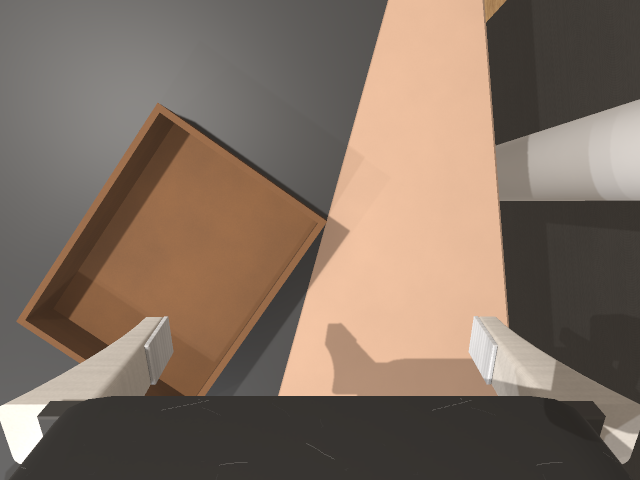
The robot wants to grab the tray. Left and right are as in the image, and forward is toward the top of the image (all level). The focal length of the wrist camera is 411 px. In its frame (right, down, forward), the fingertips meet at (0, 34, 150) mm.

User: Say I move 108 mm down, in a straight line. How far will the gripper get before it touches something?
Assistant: All the way

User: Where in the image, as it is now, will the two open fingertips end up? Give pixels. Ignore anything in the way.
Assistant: (233, 278) and (407, 278)
